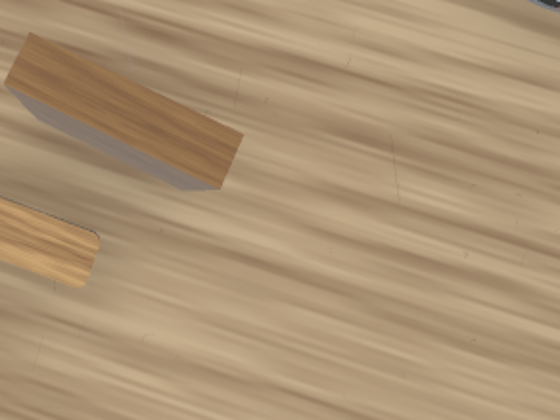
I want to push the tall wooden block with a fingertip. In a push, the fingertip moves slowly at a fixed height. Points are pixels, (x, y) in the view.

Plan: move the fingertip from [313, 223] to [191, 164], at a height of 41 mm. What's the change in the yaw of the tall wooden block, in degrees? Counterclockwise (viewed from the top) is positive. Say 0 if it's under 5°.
0
